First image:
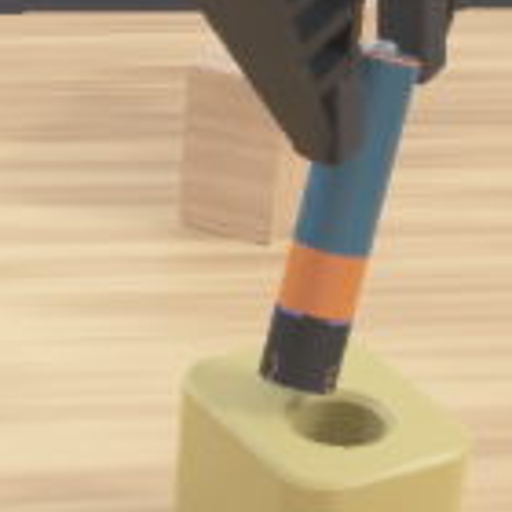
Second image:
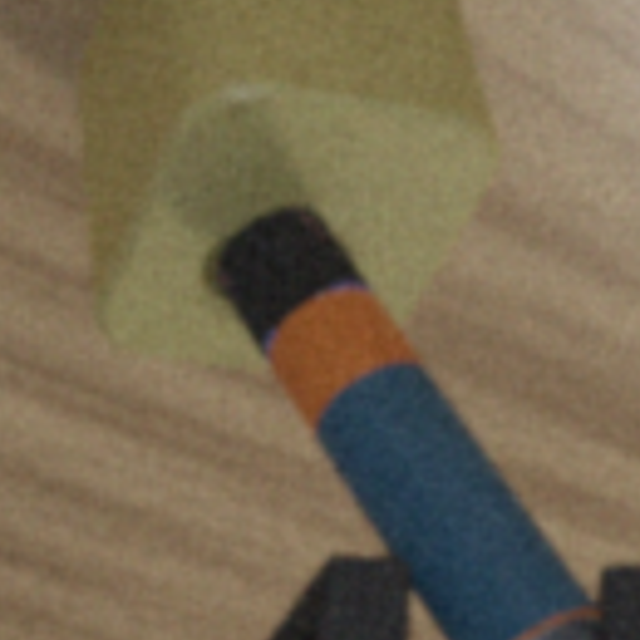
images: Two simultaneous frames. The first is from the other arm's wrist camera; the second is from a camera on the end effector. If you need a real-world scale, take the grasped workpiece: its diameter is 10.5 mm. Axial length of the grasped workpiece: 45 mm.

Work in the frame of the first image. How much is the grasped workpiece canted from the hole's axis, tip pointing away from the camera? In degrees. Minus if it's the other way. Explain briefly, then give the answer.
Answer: If it were straight, the grasped workpiece would be seen about 60° from end-on
It's seen about 77° from end-on
Its back end leans 77 - 60 = 17° farther from the camera, so its tip points closer to the camera
Answer: -17
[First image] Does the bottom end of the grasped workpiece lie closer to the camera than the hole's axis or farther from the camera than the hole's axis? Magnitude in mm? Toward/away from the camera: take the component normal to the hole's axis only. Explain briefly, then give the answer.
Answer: The first image: tip at (296, 383), hole at (338, 417)
The second image: tip at (270, 250), hole at (274, 276)
Let g be the gap along the axis, d the offset away from the first image's camera, and s the offset to the right in the first image
s ≈ -6.1 mm
In the first image it looks 3.9 mm out along the axis: 0.86 g + 0.51 d + 0.01 s = 3.9
In the second image it looks 0.0 mm across the axis (right is positive): 0.88 d + 0.48 s = 0.0
Solving: g = 2.6 mm, d = 3.3 mm
Answer: 3.3 mm farther
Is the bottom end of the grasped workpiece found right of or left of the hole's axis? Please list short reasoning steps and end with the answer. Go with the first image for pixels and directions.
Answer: Tip at (296, 383), hole at (338, 417)
Gap along the axis ≈ 2.7 mm
Pushed straight in, it lands at (294, 400)
Its miss has a component of 46.0 px left
Scale that way ≈ 7.55 px/mm
Offset = 46.0 / 7.55 = 6.1 mm
Answer: Left
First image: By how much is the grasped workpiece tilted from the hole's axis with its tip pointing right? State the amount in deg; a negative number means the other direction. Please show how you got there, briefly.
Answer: Tip at (296, 383)
30 mm back along its center line: (352, 160)
If it were straight, that would be at (316, 174)
The difference has a component of 34.2 px right
At about 7.9 px/mm, that's 34.2 / 7.9 = 4.3 mm
Its back end leans asin(4.3 / 30) = 8° that way, so its tip points left
Answer: -8
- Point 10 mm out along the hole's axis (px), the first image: (346, 351)
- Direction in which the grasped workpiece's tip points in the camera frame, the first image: [-0.22, 0.91, 0.35]
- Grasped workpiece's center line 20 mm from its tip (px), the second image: (383, 422)
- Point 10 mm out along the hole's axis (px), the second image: (290, 368)
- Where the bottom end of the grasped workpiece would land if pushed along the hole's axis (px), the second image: (266, 226)
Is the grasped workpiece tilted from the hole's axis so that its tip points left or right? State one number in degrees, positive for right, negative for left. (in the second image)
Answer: -19
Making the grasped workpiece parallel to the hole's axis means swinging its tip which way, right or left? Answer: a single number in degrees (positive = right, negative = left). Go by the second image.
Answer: 19
